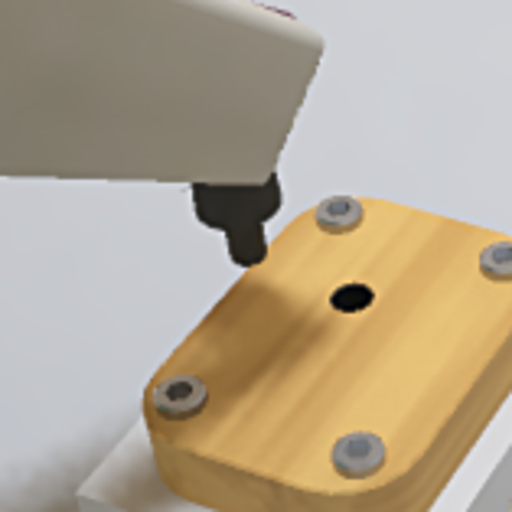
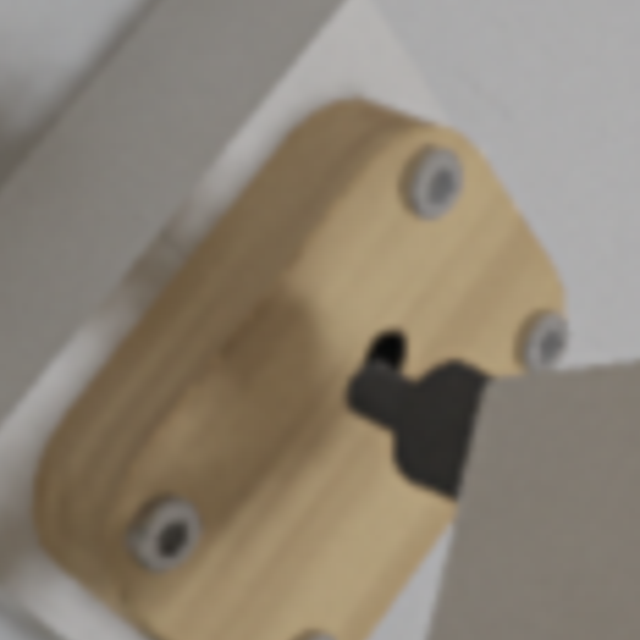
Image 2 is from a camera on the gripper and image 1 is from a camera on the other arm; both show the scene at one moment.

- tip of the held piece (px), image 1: (249, 255)
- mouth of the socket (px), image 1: (352, 297)
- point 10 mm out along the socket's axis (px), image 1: (341, 230)
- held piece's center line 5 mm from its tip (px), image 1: (242, 220)
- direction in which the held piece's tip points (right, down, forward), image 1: [-0.01, 0.76, 0.65]
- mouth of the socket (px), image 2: (385, 358)
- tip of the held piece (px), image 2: (365, 388)
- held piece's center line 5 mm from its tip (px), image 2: (415, 411)
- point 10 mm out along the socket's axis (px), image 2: (480, 400)
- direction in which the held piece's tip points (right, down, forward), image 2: [-0.77, -0.32, 0.55]
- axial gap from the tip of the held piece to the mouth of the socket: 8.0 mm
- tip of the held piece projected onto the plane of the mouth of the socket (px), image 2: (289, 352)
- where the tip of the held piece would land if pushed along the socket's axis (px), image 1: (260, 308)

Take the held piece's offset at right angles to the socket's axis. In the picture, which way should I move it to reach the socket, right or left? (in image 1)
right

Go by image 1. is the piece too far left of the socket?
yes
